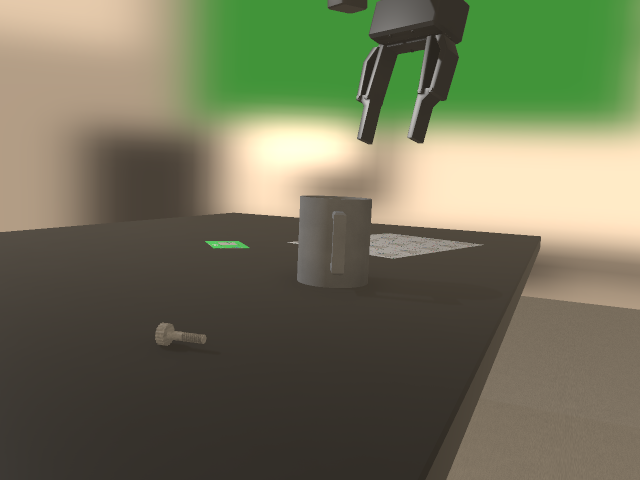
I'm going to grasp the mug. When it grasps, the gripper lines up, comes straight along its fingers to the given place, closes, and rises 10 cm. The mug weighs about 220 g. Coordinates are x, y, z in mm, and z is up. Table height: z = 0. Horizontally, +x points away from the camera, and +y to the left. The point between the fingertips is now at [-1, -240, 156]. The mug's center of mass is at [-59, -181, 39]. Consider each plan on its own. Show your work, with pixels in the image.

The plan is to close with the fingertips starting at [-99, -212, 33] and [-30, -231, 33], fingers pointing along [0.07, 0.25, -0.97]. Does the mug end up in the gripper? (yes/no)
Open fingertips: [365, 258] and [377, 250]
Their height above the table: 33 mm
Way in: clear.
The fingers overlap it by 24 mm from their tips.
They meet a corner or a slope.
That's too steep for friction to hold.
Answer: no

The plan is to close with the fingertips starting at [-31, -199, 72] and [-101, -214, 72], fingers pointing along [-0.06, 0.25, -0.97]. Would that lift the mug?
Open fingertips: [351, 214] and [370, 219]
Their height above the table: 72 mm
Way in: a finger hits the mug at [362, 197].
Answer: No.

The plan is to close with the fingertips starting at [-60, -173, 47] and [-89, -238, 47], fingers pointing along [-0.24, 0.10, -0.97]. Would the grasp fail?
Open fingertips: [327, 238] and [391, 244]
Their height above the table: 47 mm
Way in: clear.
The fingers overlap it by 48 mm from their tips.
Width at the pads: 9 mm
Once gripped, the pads press on it about 15° from head-on.
Weight: about 220 g
Center of mass: [334, 246]
The pads can hold that.
Answer: No

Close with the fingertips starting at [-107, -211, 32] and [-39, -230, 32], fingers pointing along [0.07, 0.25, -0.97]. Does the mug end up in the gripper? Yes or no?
Open fingertips: [365, 260] and [377, 252]
Their height above the table: 32 mm
Way in: clear.
The fingers overlap it by 18 mm from their tips.
They only catch its edge, so the first finger pushes it aside.
Answer: No

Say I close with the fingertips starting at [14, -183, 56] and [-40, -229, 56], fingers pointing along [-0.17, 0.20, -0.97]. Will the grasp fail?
Open fingertips: [335, 224] and [378, 230]
Their height above the table: 56 mm
Way in: clear.
The fingers overlap it by 12 mm from their tips.
They only catch its edge, so the first finger pushes it aside.
Answer: Yes.

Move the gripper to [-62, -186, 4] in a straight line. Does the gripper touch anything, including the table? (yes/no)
Path of the gripper's tip: [388, 141] to [337, 279]
Height above the table: 156 mm to 4 mm
After 97 mm, a finger hits the mug at [333, 211].
Answer: yes
